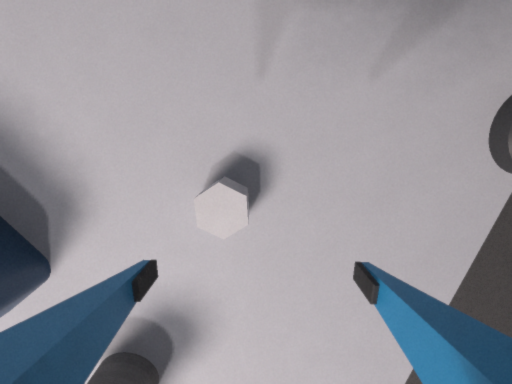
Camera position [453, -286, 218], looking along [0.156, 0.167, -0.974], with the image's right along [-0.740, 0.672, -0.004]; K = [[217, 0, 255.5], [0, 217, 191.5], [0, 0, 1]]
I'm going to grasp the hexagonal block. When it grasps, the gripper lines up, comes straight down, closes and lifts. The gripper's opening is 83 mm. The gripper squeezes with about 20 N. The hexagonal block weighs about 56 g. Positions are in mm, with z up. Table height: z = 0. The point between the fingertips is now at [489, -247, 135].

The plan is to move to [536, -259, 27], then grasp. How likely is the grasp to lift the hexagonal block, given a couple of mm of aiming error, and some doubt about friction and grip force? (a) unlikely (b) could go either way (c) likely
b

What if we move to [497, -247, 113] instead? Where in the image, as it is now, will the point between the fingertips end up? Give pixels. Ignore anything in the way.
[243, 255]

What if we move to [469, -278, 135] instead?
[239, 185]

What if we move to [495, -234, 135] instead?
[264, 297]

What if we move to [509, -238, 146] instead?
[233, 329]
